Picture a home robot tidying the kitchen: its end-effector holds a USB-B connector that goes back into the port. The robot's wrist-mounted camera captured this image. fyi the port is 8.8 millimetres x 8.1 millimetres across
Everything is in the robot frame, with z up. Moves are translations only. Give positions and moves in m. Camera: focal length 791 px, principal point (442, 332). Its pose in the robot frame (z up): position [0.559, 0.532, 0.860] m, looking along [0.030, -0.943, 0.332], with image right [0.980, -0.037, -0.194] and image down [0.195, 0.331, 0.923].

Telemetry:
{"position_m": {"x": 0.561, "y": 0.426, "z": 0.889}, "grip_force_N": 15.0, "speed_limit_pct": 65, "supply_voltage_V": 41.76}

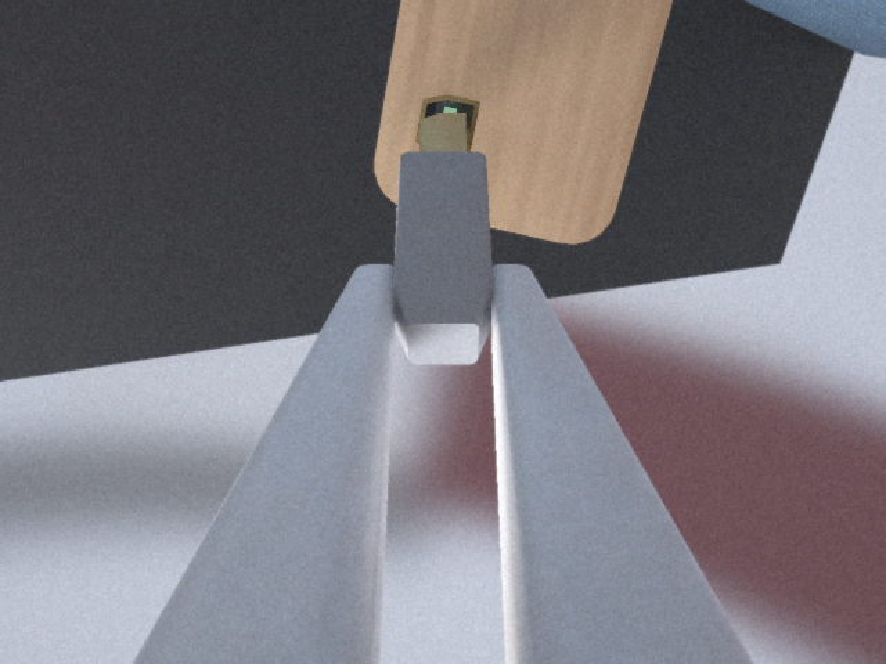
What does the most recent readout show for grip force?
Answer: 15.0 N

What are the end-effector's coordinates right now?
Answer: {"x": 0.561, "y": 0.426, "z": 0.889}
